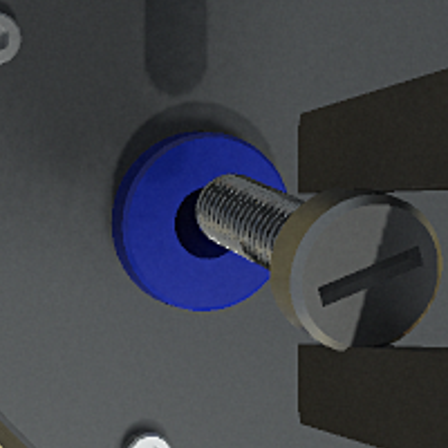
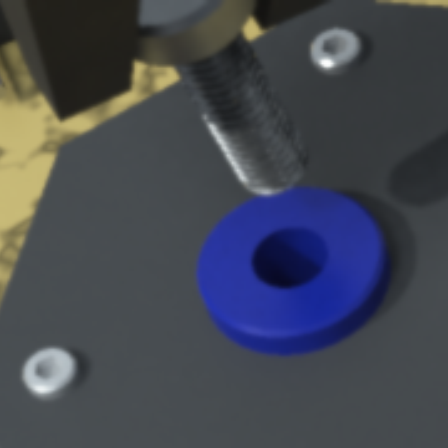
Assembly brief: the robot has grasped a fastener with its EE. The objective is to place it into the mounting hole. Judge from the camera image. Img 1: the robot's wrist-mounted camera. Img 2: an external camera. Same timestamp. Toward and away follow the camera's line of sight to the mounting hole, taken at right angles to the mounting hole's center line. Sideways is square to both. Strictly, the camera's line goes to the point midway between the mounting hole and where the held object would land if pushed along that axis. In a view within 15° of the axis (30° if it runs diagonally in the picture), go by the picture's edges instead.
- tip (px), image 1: (228, 207)
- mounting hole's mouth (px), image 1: (209, 222)
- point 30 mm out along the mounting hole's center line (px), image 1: (385, 257)
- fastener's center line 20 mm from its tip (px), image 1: (343, 263)
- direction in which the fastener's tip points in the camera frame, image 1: [-0.18, -0.23, 0.96]
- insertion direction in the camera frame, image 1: [-0.18, -0.11, 0.98]
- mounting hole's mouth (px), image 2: (290, 257)
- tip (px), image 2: (274, 166)
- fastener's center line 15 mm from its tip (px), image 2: (207, 47)
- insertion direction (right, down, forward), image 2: [0.06, 0.51, 0.86]
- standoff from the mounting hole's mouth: 0.82 cm
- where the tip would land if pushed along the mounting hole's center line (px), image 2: (297, 230)
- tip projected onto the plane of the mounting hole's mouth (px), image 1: (188, 200)
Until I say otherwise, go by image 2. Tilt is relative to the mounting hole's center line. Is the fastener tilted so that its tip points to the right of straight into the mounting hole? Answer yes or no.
yes
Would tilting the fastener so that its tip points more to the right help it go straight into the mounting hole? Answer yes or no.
no
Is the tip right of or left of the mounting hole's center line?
right
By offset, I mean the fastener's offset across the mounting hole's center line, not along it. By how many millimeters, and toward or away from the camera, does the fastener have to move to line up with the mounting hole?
2.5 mm toward the camera.
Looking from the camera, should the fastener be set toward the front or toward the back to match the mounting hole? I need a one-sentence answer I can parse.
It should be set toward the front.
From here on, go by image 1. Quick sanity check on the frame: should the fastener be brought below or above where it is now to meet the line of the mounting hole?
Below
